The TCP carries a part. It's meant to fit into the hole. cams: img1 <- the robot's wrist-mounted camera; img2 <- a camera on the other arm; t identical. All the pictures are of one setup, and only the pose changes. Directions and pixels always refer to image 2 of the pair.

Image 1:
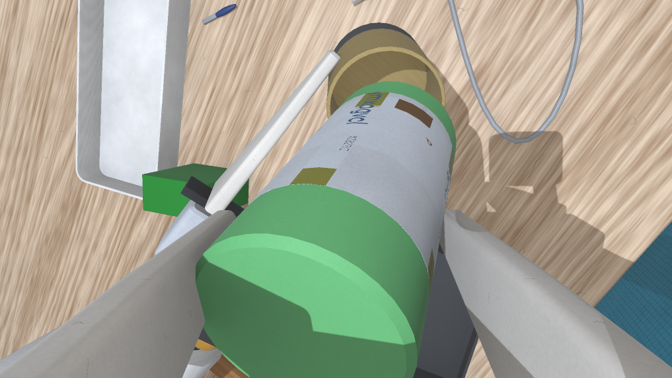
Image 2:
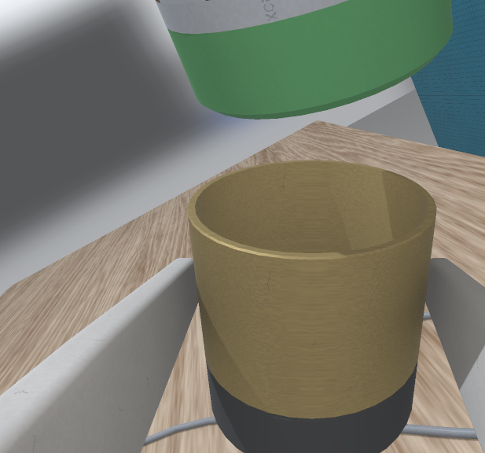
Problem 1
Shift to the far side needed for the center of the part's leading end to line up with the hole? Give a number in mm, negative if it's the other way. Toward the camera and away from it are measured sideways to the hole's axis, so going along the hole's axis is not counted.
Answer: 2.4
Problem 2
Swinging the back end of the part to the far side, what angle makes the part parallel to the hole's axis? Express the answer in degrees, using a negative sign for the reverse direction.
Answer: 12
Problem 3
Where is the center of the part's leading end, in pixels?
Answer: (320, 61)

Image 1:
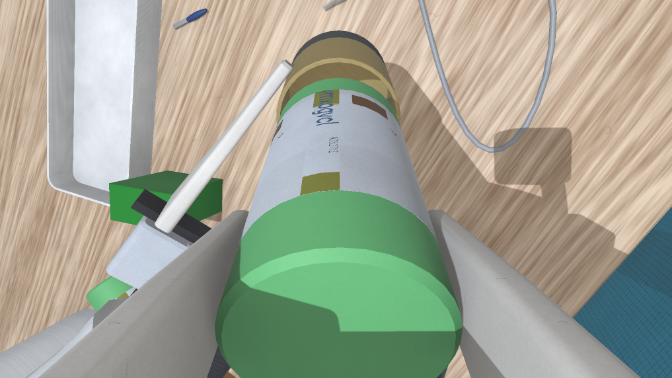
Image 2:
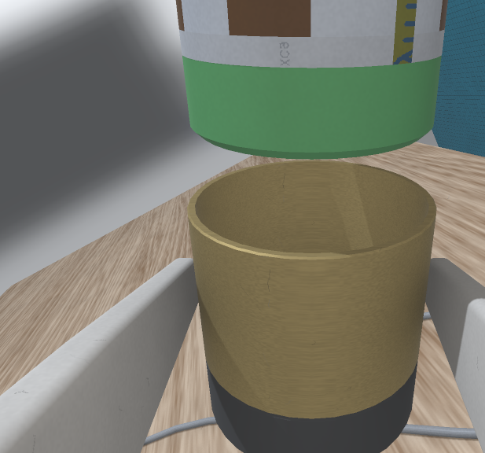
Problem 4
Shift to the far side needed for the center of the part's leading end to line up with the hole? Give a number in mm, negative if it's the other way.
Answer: 0.0
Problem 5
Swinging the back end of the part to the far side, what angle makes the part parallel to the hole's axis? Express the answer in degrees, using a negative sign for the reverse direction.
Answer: 0
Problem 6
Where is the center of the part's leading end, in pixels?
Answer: (311, 125)

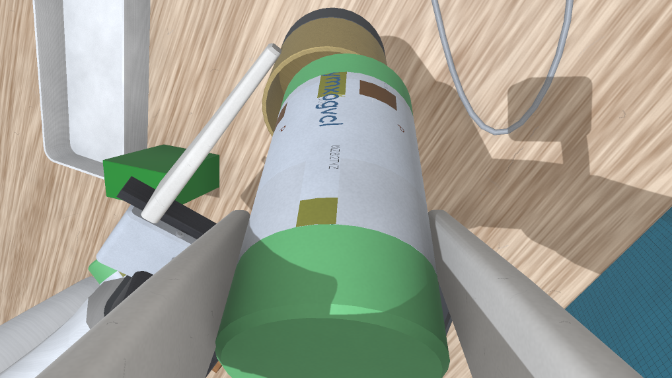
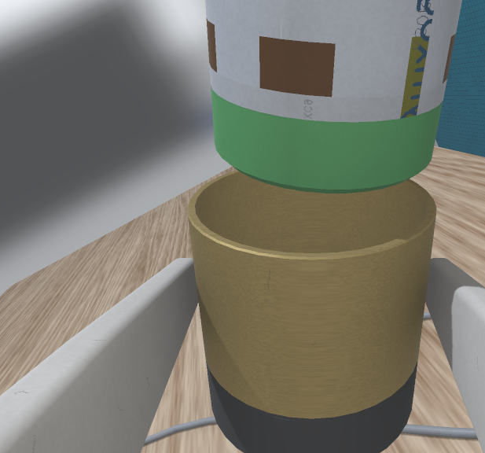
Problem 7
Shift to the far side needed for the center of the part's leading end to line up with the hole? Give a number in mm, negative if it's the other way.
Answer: -10.3
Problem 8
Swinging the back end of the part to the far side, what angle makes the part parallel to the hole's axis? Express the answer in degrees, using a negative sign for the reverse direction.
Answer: 5
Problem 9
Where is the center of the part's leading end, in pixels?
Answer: (323, 147)

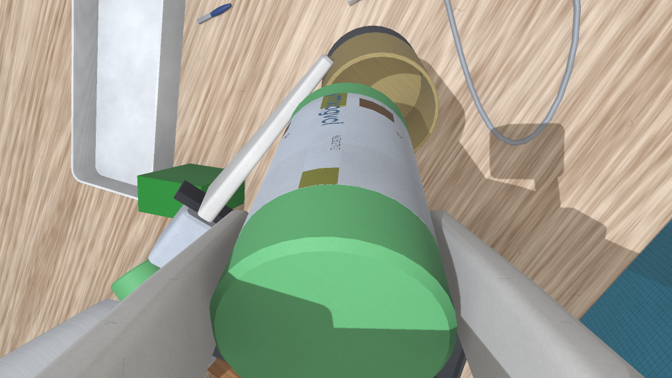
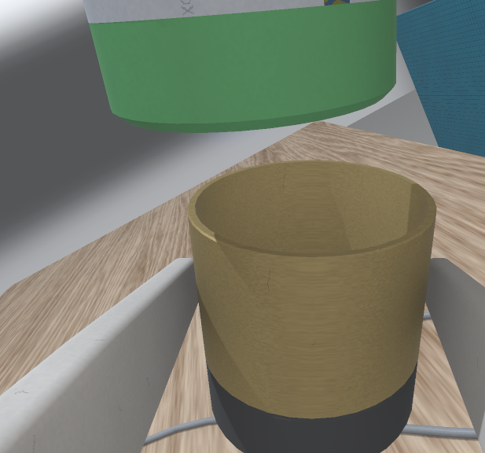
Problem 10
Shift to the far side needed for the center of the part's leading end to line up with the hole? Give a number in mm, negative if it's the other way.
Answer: 12.5
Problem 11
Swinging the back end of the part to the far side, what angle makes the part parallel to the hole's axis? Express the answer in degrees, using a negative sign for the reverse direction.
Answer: 0
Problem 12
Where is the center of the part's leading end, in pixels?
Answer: (257, 98)
